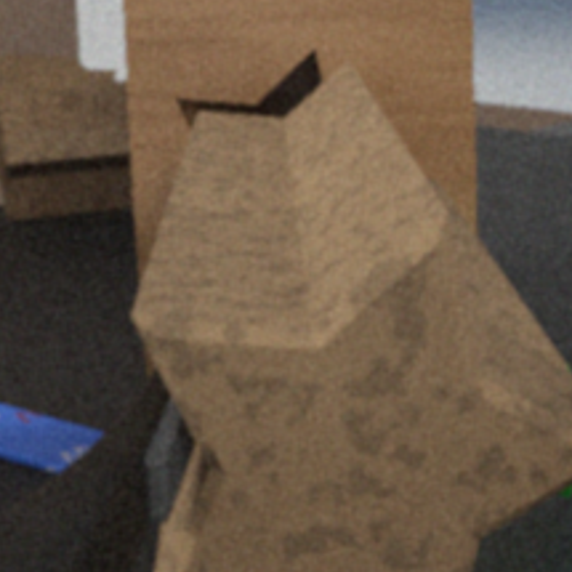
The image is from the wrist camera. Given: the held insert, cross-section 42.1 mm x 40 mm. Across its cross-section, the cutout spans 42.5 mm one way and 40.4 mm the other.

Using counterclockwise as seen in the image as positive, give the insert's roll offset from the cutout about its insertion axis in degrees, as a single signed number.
-2

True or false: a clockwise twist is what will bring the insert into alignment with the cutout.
False

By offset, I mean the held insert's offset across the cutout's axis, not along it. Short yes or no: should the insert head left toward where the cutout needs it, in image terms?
Yes

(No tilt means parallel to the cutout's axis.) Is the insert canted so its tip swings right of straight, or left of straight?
Left

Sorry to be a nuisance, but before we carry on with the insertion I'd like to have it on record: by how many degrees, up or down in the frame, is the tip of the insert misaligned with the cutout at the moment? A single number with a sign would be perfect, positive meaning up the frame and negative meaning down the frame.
-2°
